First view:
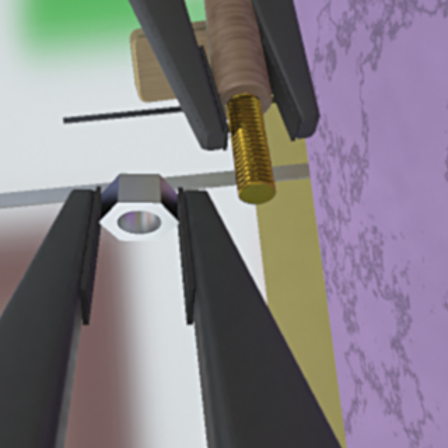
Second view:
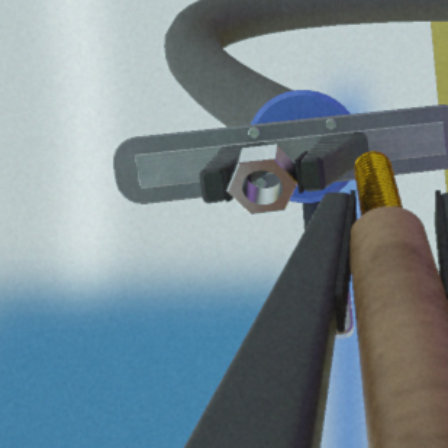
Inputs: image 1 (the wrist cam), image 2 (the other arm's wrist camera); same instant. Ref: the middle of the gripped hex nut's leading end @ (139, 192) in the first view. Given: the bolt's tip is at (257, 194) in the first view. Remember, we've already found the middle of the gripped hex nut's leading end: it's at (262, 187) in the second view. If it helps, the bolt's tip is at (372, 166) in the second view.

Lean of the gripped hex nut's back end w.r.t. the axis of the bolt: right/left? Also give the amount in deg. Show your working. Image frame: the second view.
Leading end at (262, 187)
10 mm back along its center line: (265, 169)
If it were straight, that would be at (265, 169)
The difference has a component of 0.0 px right
At about 3.68 px/mm, that's 0.0 / 3.68 = 0.0 mm
Its back end leans asin(0.0 / 10) = 0° that way
Answer: 0 deg

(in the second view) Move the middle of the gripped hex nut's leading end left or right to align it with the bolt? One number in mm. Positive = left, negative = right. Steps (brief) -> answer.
Leading end at (262, 187), bolt at (372, 166)
Gap along the axis ≈ 2.2 mm
Pushed straight on, it lands at (261, 192)
Its miss has a component of 111.5 px left
Scale that way ≈ 3.89 px/mm
Offset = 111.5 / 3.89 = 28.7 mm
Answer: -28.7

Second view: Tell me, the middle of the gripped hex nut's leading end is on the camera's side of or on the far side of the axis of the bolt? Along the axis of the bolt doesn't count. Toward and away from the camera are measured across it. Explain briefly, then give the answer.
The second view: leading end at (262, 187), bolt at (372, 166)
The first view: leading end at (139, 192), bolt at (257, 194)
Let g be the gap along the axis, d the offset away from the second view's camera, and s the offset to the right in the second view
s ≈ -28.7 mm
In the second view it looks 0.4 mm out along the axis: 0.48 g - 0.86 d - 0.18 s = 0.4
In the first view it looks -4.2 mm out along the axis: 0.82 g - 0.56 d + 0.08 s = -4.2
Solving: g = 2.4 mm, d = 6.9 mm
Answer: far side
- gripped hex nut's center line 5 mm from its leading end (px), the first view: (139, 210)
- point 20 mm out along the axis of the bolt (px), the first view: (268, 267)
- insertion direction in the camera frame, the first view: [0.00, -0.77, 0.64]
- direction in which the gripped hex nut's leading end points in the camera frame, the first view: [0.00, -0.77, 0.64]
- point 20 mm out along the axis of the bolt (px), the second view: (366, 134)
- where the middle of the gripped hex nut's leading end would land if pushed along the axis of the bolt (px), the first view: (139, 185)

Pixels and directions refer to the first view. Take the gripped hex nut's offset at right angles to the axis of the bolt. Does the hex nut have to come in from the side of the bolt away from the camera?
No

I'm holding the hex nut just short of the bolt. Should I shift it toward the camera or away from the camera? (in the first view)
I should shift it away from the camera.
